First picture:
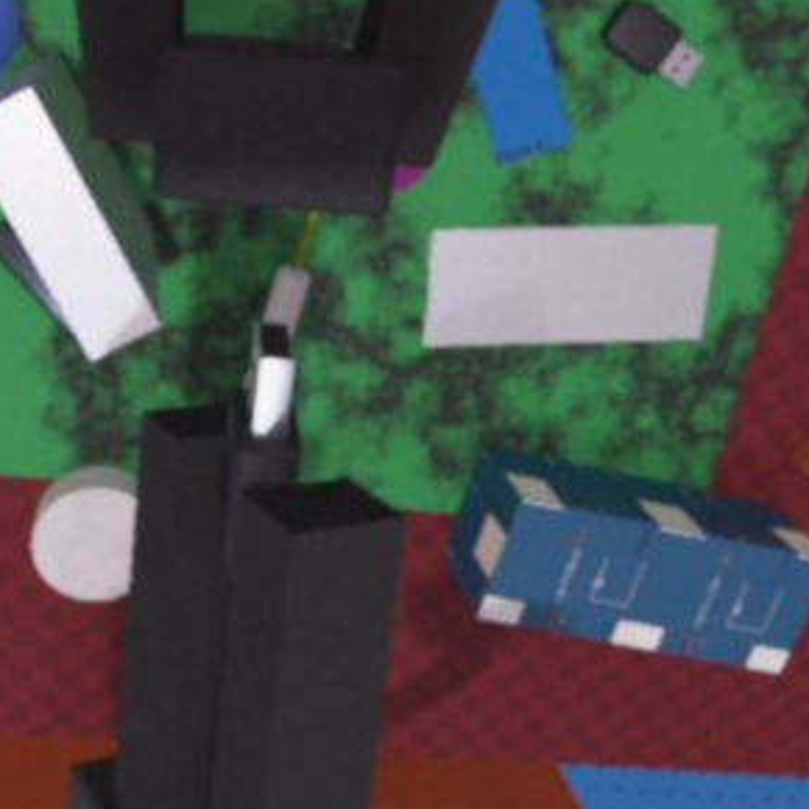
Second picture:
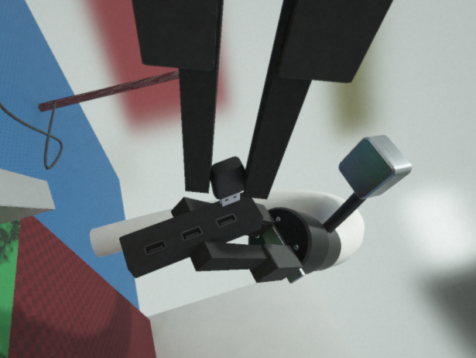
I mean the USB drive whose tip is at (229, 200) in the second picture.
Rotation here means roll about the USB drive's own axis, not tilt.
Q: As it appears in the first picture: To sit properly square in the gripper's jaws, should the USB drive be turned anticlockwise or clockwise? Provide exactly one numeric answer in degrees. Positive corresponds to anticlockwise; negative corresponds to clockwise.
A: 26
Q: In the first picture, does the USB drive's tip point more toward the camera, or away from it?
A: Toward
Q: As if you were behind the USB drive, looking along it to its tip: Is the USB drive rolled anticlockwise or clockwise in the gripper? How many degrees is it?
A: Anticlockwise, 26°
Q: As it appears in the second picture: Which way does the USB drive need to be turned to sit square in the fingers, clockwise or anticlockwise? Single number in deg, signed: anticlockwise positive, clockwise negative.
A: -26
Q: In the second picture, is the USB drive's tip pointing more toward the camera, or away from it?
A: Away
